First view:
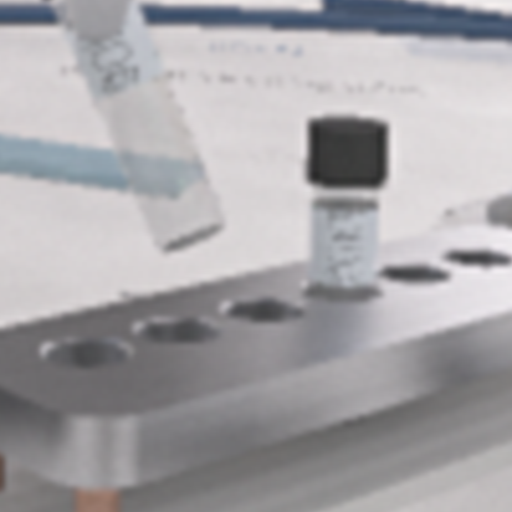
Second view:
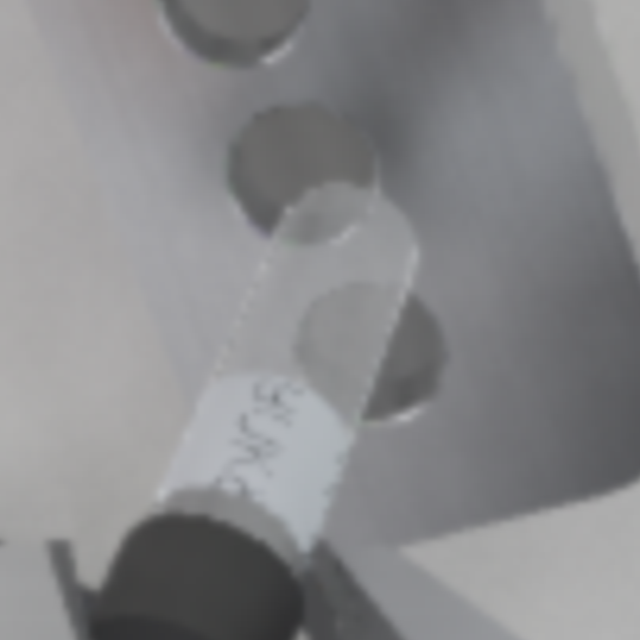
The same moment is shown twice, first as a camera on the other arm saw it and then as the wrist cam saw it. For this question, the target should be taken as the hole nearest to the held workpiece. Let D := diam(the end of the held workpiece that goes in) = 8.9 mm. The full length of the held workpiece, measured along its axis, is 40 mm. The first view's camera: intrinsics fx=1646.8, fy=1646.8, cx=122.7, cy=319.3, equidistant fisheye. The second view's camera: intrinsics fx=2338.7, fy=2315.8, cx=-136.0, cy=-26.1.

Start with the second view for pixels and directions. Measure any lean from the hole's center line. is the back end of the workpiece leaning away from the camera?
yes

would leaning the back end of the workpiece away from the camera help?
no

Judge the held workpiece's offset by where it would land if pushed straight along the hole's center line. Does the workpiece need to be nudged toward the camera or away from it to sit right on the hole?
Away from it

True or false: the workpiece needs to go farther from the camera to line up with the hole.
True

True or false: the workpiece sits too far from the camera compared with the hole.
False

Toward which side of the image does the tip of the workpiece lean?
Right

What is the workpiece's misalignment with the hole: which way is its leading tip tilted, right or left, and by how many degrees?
Right, 6 degrees

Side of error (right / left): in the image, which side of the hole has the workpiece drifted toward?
Right

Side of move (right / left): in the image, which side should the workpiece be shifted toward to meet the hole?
Left

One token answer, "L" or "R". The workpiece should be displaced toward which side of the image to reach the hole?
L
